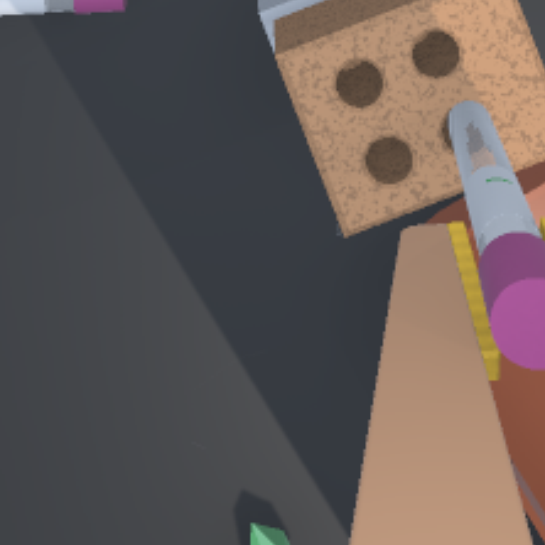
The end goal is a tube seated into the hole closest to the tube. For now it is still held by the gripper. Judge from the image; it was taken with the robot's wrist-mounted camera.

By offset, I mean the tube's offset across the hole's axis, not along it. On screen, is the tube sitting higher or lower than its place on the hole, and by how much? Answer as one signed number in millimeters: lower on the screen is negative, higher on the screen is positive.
+2.6 mm
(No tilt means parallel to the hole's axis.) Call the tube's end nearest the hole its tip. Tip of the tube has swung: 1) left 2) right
2
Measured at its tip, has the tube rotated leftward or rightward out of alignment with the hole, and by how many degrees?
Rightward, 6°
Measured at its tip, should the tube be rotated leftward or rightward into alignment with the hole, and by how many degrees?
Leftward, 6°
